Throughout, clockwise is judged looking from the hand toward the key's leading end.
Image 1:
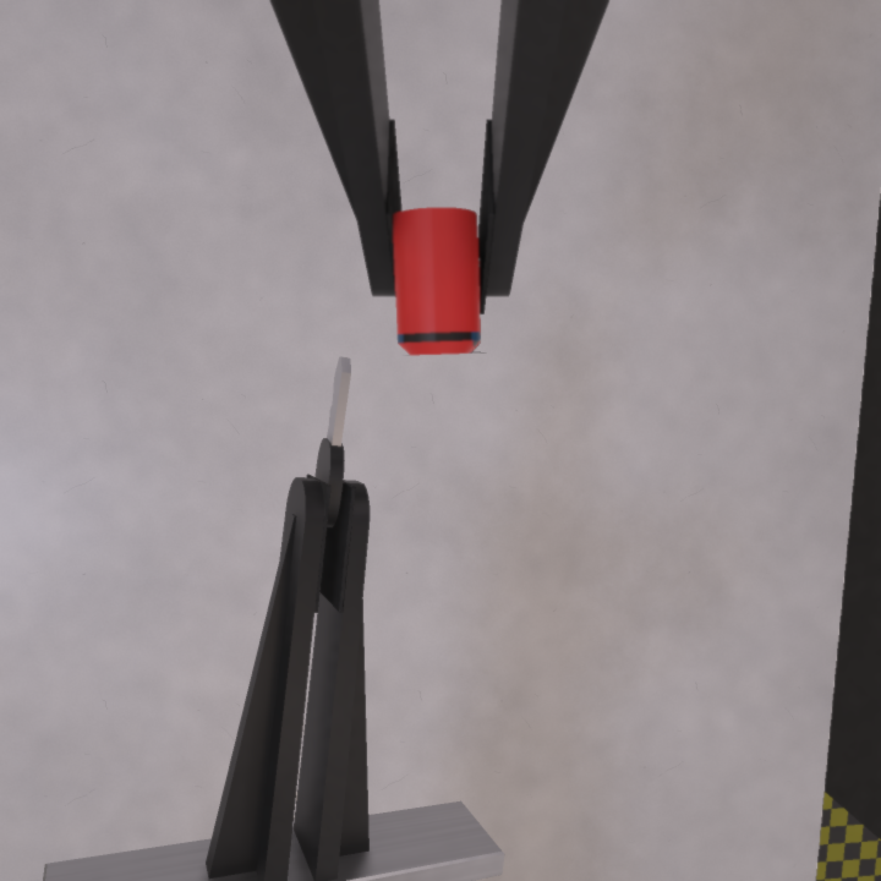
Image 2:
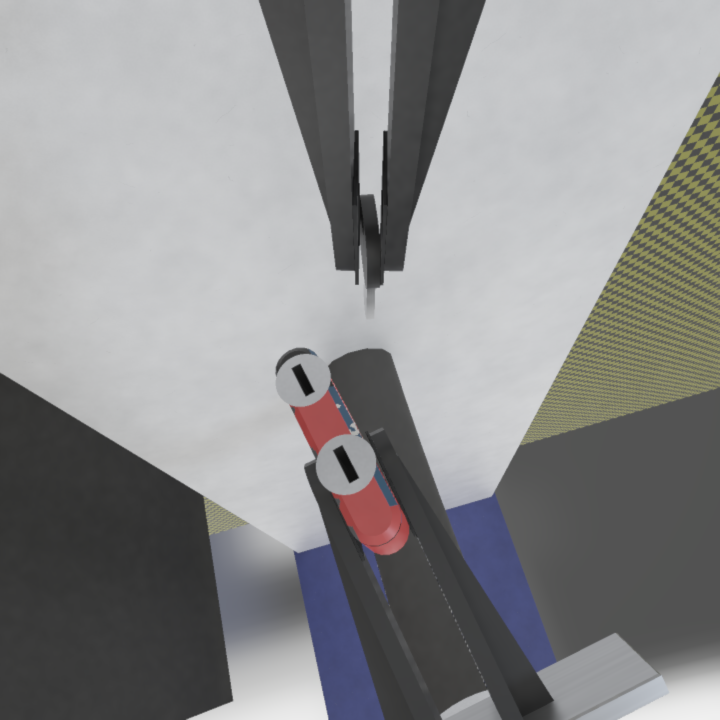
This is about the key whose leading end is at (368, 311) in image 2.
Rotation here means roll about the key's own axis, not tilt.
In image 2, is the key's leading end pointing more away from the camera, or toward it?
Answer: Away
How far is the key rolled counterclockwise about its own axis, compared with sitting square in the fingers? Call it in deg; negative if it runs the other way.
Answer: 7
